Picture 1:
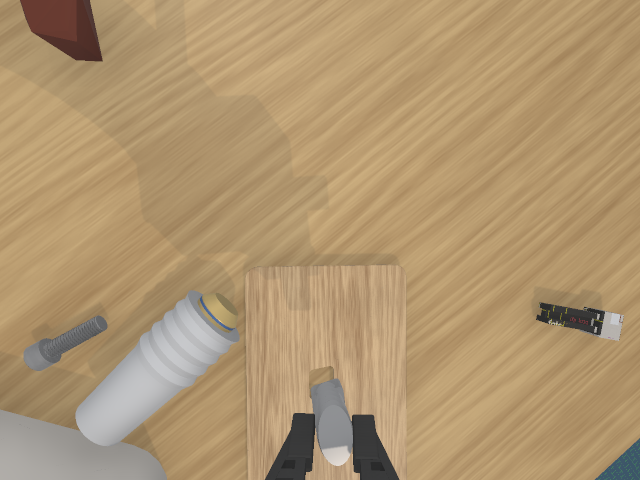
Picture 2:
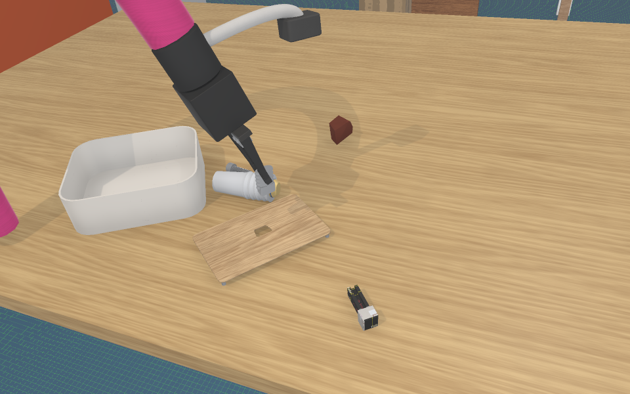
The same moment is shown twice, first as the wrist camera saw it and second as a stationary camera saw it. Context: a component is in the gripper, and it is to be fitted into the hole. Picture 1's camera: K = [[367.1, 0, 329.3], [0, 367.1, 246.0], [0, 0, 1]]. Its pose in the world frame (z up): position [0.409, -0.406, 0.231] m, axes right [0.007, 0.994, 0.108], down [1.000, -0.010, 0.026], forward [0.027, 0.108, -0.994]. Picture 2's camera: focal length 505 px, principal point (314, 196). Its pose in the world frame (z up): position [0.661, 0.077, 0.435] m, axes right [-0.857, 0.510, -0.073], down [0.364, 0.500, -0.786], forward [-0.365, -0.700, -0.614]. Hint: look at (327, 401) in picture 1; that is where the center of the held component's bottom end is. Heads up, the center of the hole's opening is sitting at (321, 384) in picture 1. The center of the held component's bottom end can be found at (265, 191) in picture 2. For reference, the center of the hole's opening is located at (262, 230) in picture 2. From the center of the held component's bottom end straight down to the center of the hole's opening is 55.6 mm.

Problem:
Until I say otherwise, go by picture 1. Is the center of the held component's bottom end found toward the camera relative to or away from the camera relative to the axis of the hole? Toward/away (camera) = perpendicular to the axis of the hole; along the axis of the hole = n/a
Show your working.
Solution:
Picture 1: tip at (327, 401), hole at (321, 384)
Picture 2: tip at (265, 191), hole at (262, 230)
Let g be the gap along the axis, d the offset away from picture 1's camera, and s the offset to the right in picture 1
s ≈ 0.8 mm
In picture 1 it looks 8.0 mm out along the axis: 0.38 g + 0.92 d = 8.0
In picture 2 it looks 46.5 mm out along the axis: 0.76 g - 0.34 d - 0.56 s = 46.5
Solving: g = 55.4 mm, d = -14.2 mm
Answer: toward

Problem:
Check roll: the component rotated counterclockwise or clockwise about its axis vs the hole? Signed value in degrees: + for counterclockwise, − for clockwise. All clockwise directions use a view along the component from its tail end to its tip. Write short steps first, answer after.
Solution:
Across its tip, its midline runs from (313, 404) to (341, 399)
Matched to the hole, that would run from (312, 402) to (341, 401)
So it's rolled about 6° counterclockwise
Answer: 6
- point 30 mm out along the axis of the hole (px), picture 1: (326, 406)
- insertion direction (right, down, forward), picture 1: [-0.11, -0.03, 0.99]
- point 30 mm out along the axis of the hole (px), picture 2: (259, 212)
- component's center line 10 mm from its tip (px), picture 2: (265, 184)
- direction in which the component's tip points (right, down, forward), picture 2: [0.02, 0.81, 0.59]
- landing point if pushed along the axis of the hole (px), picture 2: (271, 225)
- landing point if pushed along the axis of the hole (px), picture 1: (317, 361)
